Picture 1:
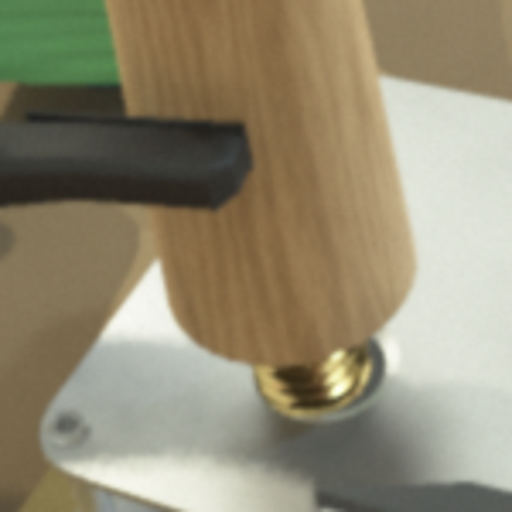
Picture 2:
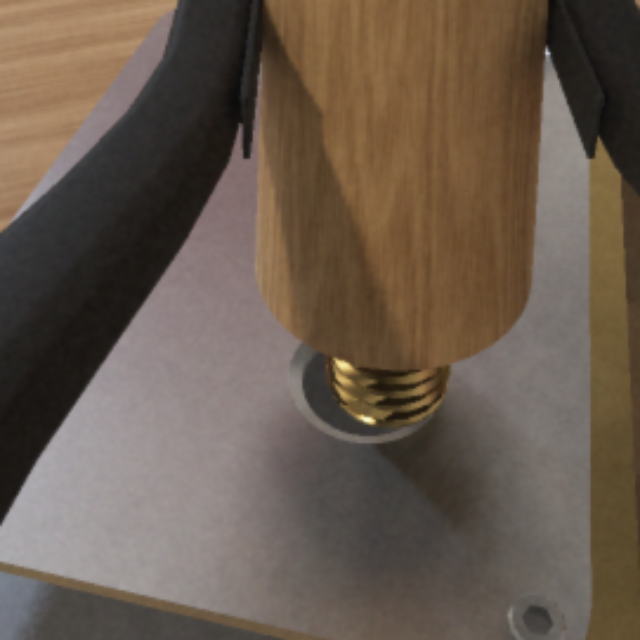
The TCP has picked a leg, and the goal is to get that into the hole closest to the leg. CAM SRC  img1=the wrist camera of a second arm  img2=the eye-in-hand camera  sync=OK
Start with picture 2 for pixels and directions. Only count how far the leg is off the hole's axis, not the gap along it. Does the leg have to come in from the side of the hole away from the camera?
No
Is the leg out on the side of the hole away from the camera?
No
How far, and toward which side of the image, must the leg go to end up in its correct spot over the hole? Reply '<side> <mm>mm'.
left 3mm
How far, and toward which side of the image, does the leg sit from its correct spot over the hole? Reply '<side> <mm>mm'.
right 3mm
